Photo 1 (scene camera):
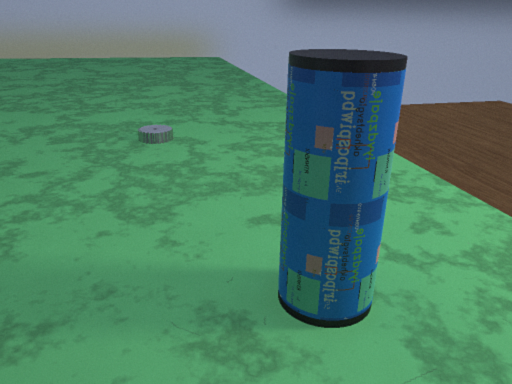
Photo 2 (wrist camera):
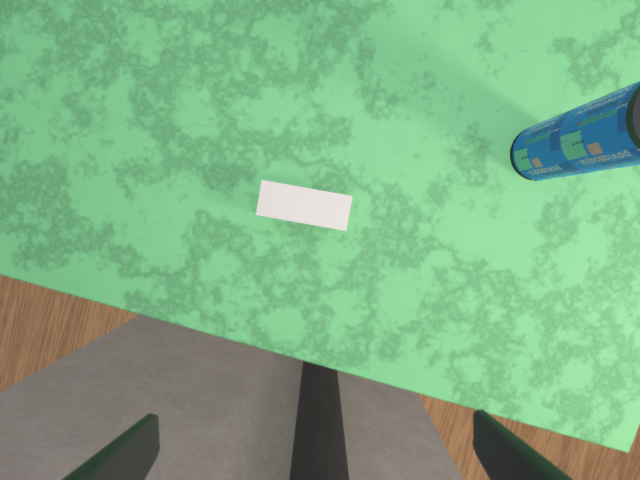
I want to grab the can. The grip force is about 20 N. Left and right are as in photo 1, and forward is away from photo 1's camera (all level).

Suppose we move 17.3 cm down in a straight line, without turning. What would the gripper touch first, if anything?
Nothing
